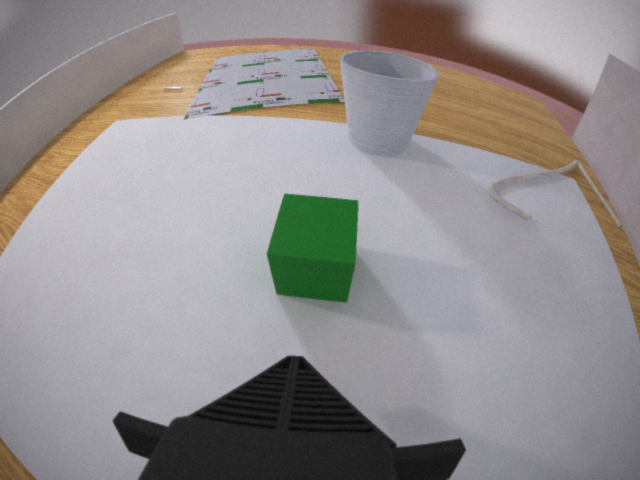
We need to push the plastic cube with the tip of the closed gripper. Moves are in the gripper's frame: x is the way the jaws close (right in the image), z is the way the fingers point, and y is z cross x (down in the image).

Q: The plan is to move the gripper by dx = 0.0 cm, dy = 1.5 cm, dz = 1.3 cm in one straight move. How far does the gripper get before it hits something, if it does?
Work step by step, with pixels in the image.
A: Path of the gripper's tip: (295, 363) to (298, 372)
Height above the table: 2.9 cm to 1.0 cm
Nothing is in the way.
Answer: All the way

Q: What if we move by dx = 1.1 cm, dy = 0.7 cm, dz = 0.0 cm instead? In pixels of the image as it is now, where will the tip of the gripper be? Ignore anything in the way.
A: (320, 376)

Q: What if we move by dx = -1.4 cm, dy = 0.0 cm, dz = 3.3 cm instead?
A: (275, 326)
